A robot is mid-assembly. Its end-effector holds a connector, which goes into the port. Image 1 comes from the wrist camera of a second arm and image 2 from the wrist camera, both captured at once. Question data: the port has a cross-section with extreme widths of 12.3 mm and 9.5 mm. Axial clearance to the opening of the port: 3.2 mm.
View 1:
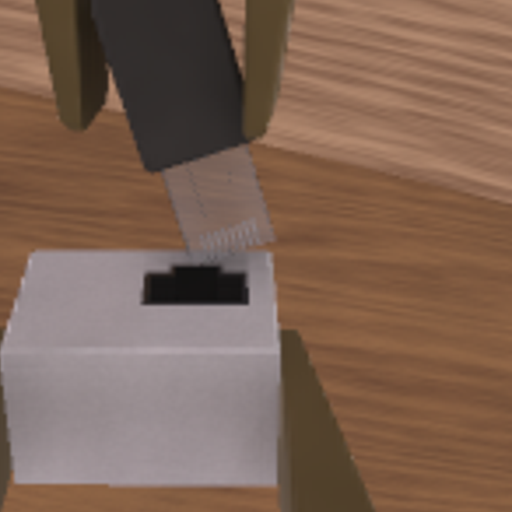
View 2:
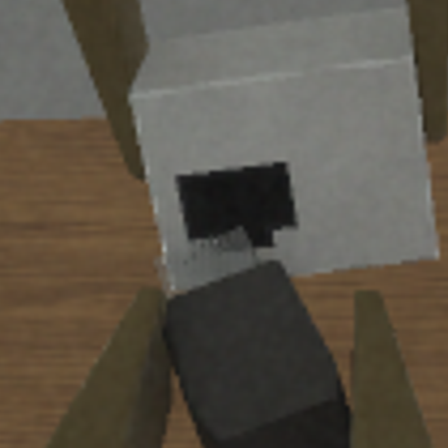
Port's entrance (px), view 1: (195, 288)
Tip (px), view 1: (231, 244)
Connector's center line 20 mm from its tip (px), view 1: (188, 109)
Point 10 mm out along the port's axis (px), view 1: (194, 219)
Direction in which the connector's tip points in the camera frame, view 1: [0.28, 0.86, 0.43]
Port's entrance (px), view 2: (236, 201)
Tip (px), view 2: (205, 264)
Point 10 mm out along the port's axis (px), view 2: (230, 237)
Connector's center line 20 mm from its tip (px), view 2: (240, 344)
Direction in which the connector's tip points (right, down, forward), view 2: [-0.29, -0.41, 0.87]
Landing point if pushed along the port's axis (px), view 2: (207, 252)
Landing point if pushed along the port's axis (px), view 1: (231, 265)
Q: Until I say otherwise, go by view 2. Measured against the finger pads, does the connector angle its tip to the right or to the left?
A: Left
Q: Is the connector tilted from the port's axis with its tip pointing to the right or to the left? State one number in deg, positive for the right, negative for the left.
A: -16
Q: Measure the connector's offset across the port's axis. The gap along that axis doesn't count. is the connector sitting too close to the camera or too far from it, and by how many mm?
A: too far from the camera, 8 mm
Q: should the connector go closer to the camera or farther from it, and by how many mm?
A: closer to the camera, 8 mm
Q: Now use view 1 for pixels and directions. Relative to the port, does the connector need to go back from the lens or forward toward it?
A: Forward toward the lens, 6 mm.
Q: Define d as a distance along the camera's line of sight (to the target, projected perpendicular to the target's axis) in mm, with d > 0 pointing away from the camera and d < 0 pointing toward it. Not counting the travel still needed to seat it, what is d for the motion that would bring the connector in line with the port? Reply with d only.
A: -6
